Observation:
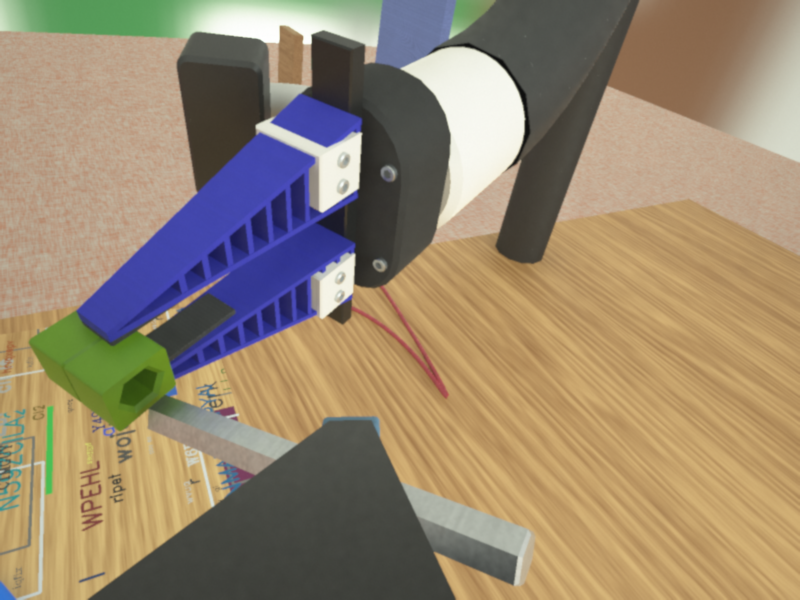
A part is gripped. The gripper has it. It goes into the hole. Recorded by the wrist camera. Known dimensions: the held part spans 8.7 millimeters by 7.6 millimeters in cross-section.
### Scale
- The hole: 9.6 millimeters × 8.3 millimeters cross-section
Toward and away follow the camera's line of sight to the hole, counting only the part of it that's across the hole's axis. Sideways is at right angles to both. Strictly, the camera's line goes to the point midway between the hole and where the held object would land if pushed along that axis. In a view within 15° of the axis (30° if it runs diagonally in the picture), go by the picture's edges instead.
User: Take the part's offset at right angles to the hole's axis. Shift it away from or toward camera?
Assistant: Toward

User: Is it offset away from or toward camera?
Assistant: Away

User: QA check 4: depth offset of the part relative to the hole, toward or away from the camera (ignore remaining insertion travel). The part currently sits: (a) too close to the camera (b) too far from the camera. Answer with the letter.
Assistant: b

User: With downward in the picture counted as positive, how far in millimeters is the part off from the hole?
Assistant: +2 mm

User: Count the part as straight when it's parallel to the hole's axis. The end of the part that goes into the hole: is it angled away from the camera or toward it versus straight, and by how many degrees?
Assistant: Away from the camera, 16°

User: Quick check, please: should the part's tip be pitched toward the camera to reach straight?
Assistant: Yes

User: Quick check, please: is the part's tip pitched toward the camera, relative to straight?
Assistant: No

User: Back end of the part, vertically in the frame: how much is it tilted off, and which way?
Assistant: 9°, up

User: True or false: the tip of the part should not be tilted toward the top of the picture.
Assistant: False
